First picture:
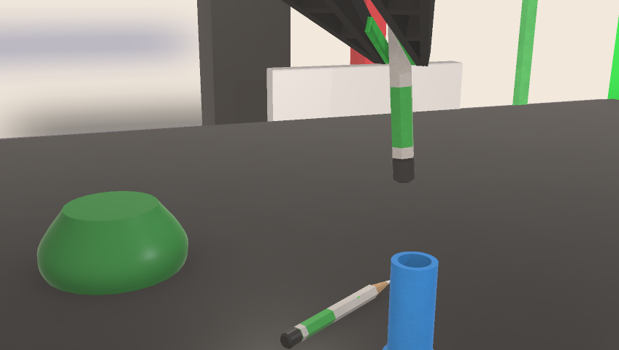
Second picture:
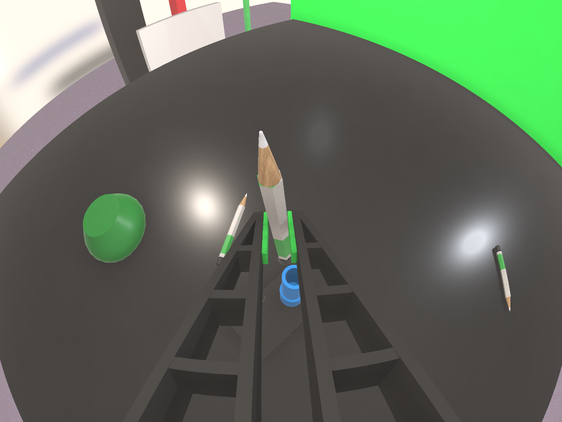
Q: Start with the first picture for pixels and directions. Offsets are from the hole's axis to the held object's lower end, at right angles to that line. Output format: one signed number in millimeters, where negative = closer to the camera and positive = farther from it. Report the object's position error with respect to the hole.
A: 4

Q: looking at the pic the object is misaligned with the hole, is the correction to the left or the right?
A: to the right

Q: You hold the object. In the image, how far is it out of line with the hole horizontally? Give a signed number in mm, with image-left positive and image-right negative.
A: +5 mm

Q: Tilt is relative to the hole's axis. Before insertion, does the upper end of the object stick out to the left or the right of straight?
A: left

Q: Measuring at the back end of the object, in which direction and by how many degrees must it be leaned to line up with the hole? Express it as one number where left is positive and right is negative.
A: -4°
